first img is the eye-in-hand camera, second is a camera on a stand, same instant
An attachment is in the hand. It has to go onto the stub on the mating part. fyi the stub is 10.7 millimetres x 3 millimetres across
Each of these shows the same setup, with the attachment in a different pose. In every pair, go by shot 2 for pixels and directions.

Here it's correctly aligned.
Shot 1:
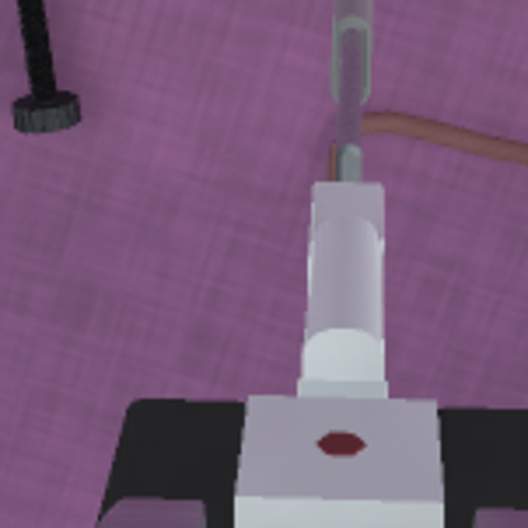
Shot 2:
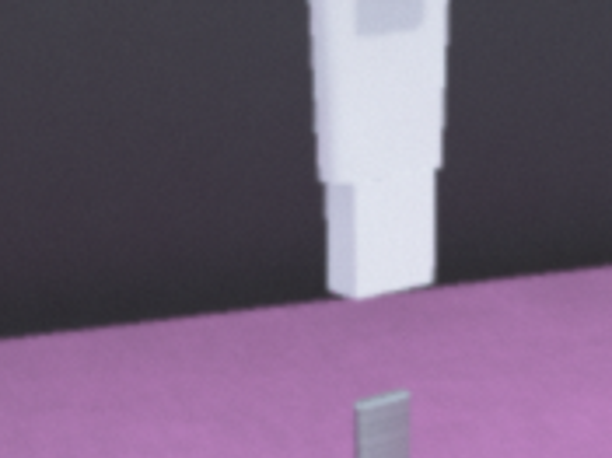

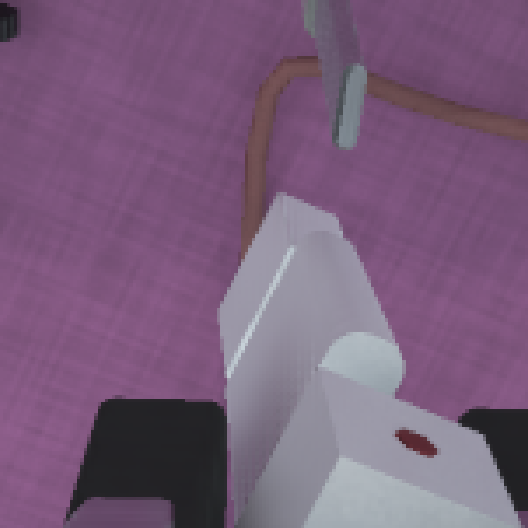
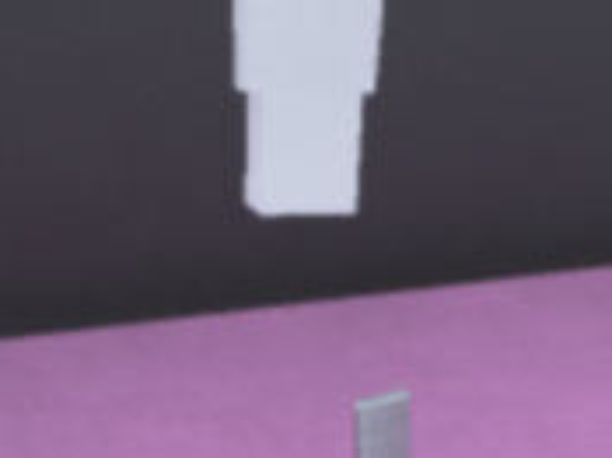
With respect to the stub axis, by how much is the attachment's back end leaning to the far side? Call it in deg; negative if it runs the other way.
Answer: -0.1
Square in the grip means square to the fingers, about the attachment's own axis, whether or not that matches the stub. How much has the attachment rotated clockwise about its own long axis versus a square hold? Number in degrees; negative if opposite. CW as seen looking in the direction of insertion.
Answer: 25.1
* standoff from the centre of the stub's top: 28 mm

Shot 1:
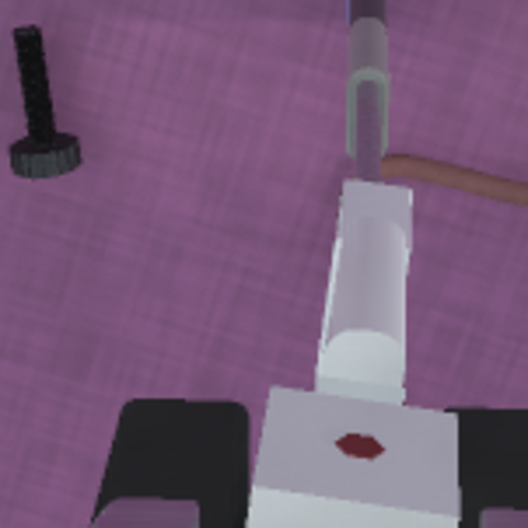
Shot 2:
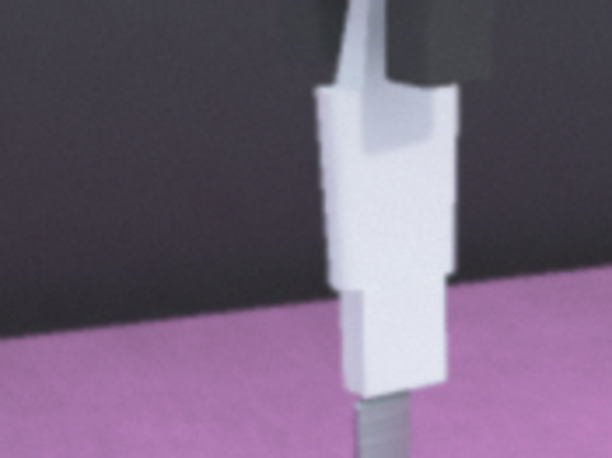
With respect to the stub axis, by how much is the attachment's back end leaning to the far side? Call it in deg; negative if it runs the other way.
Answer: 1.5
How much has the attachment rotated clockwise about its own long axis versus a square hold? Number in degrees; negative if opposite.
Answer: 6.6
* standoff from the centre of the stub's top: 1 mm

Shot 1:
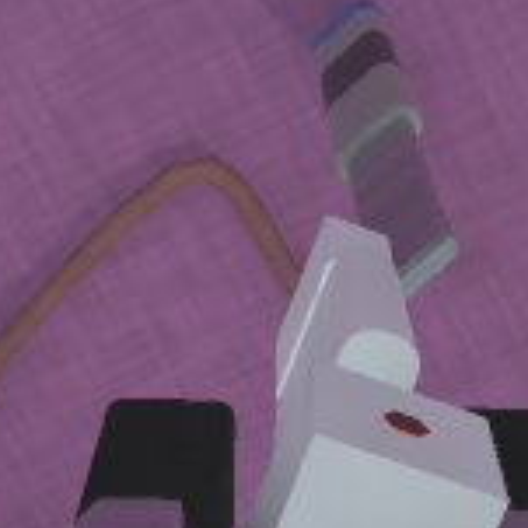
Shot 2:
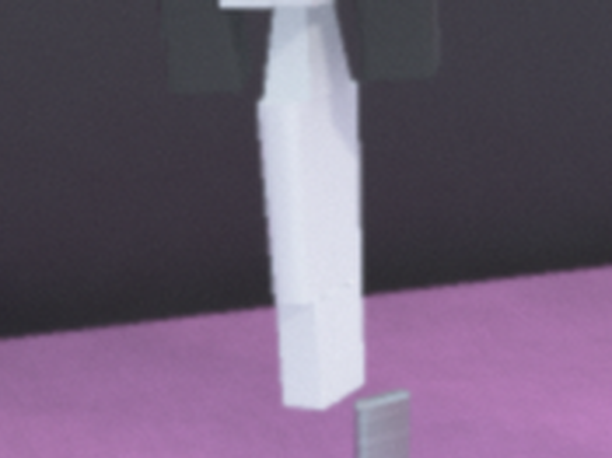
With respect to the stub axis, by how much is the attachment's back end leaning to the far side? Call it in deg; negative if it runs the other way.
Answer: 2.2
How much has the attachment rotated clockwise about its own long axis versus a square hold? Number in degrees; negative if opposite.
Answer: 19.5
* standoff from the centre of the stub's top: 0 mm

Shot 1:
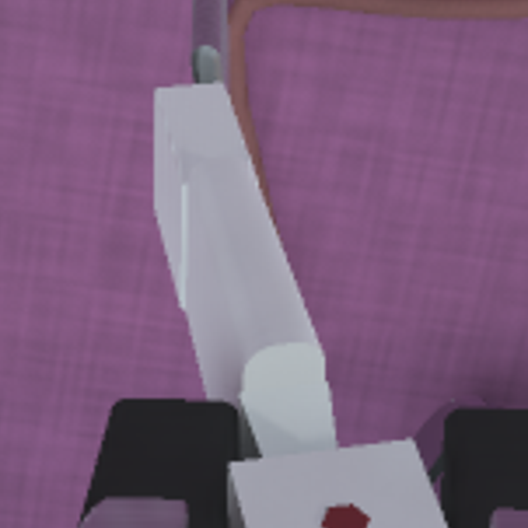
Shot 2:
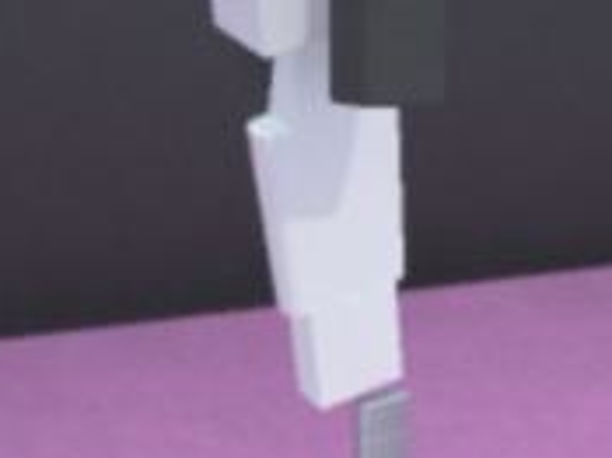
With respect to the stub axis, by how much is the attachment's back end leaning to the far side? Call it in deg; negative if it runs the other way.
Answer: -14.7
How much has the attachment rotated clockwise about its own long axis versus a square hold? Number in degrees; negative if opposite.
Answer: 2.1
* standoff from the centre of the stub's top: 2 mm
